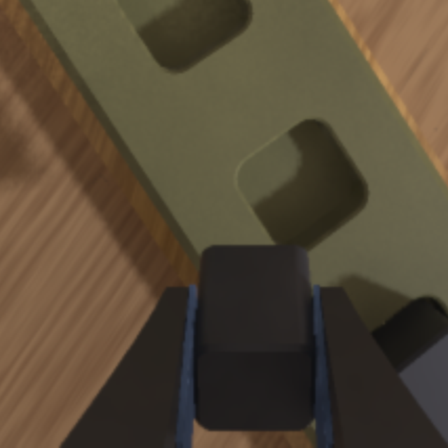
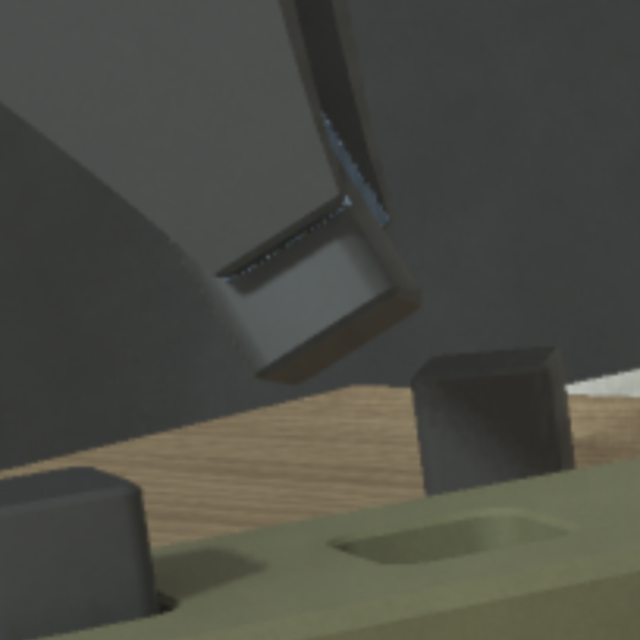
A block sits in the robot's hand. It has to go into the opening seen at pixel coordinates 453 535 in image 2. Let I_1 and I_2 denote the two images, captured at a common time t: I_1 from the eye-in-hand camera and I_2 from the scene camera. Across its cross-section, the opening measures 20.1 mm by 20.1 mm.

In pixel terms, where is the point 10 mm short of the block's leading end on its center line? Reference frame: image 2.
[292, 258]
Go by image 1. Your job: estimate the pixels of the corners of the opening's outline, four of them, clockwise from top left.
[229, 173], [317, 110], [373, 198], [287, 263]
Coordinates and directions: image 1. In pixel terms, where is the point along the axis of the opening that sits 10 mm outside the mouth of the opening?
[317, 198]
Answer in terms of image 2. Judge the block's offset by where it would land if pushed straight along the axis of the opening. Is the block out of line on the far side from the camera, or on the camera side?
On the far side from the camera, 15.0 mm.
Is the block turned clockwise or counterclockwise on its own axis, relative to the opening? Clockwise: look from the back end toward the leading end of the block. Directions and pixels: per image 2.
Clockwise
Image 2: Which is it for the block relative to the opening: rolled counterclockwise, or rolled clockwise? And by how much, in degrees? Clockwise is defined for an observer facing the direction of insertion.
Clockwise, 30°
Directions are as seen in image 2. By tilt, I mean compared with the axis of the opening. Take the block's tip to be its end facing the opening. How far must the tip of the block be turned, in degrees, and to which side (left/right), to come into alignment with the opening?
24 degrees, left
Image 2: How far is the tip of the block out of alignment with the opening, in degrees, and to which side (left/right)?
24 degrees, right
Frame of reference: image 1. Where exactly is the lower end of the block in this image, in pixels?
[254, 282]
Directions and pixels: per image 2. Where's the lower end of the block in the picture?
[344, 342]
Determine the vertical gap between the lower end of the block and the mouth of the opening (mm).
18.3 mm
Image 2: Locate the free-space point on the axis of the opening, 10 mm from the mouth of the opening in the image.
[440, 435]
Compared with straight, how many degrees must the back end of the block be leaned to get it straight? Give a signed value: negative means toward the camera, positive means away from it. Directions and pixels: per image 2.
-17°
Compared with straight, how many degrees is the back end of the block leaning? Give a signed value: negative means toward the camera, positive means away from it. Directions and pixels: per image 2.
+17°
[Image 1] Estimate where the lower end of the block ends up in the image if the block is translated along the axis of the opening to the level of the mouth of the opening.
[234, 251]
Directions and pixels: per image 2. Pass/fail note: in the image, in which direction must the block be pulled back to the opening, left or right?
Right
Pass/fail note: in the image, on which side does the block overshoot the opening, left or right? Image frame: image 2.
Left
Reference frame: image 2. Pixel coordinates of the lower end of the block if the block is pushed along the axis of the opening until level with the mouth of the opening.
[367, 518]
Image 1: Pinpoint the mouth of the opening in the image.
[302, 186]
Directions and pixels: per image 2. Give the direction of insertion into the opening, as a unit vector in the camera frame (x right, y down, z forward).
[0.08, 0.97, 0.24]
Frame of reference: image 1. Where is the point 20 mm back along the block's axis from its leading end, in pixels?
[254, 390]
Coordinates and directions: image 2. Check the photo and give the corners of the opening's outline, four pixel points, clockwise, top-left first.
[320, 540], [504, 505], [588, 529], [397, 567]
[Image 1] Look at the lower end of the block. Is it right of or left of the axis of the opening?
Left
